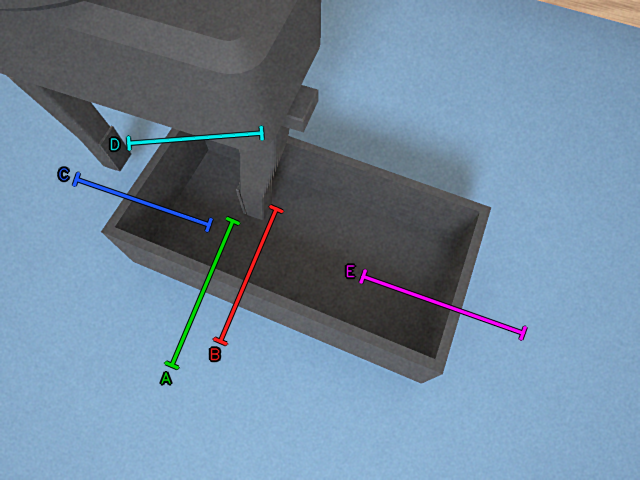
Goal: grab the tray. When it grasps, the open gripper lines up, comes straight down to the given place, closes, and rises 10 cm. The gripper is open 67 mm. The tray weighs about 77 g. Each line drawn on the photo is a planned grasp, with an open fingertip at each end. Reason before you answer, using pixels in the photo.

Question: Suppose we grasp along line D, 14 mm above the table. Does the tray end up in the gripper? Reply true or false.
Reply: Open fingertips: [128, 143] and [261, 133]
Way in: clear.
The fingers overlap it by 20 mm from their tips.
They meet a corner or a slope.
That's too steep for friction to hold.
Answer: false
